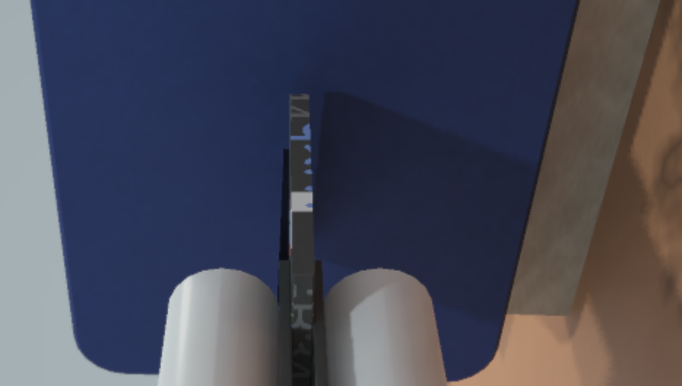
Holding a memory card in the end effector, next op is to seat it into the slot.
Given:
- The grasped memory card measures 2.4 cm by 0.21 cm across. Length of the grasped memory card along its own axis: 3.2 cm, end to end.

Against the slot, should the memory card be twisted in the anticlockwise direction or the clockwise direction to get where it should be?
clockwise

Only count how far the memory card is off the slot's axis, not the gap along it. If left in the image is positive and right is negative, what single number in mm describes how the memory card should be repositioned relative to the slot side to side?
+1.1 mm

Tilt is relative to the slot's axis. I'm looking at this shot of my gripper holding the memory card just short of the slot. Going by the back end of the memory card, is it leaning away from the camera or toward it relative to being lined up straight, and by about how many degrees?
Away from the camera, 3°

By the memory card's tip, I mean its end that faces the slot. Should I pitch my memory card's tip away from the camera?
Yes.

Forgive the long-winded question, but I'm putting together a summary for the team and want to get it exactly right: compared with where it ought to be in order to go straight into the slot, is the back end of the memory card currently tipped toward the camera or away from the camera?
Away

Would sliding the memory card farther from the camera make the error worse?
No

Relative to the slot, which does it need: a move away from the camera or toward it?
away
